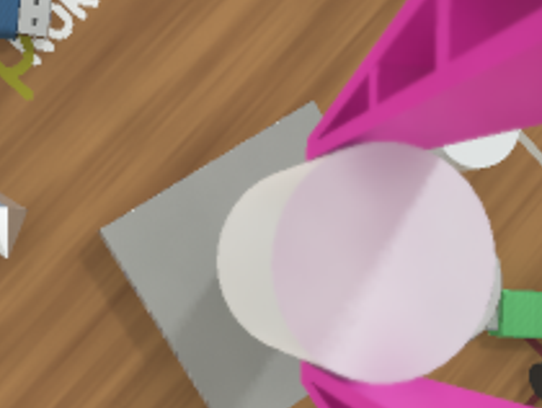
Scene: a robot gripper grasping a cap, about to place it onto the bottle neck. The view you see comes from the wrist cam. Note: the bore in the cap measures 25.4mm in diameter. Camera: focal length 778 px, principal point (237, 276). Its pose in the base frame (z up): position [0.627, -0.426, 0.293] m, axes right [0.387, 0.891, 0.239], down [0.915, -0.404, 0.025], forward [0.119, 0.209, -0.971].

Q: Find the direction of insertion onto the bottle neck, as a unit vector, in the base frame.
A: [0.00, 0.00, -1.00]

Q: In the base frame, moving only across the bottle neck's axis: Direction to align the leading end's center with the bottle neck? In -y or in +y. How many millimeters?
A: 24.4 mm +y

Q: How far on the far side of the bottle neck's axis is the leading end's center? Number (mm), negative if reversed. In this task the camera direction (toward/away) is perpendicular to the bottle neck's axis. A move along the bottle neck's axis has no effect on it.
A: -28.4

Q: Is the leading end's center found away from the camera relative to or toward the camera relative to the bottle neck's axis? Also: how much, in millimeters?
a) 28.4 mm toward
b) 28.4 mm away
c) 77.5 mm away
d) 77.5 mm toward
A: a

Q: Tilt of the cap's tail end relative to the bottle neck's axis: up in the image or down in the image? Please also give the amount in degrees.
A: 0.1° down

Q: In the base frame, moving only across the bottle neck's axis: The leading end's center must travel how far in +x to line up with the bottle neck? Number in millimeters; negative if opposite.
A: +14.8

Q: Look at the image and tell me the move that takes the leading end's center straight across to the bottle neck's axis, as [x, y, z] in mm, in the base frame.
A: [14.8, 24.4, 0.0]
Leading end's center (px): (306, 261)
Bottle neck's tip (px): (442, 282)
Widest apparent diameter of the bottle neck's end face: 131 px
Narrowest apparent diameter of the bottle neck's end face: 119 px
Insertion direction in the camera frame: [-0.24, -0.02, 0.97]
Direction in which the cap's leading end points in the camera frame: [-0.24, -0.03, 0.97]
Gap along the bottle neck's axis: 8.0 mm
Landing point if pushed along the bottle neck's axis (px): (291, 260)
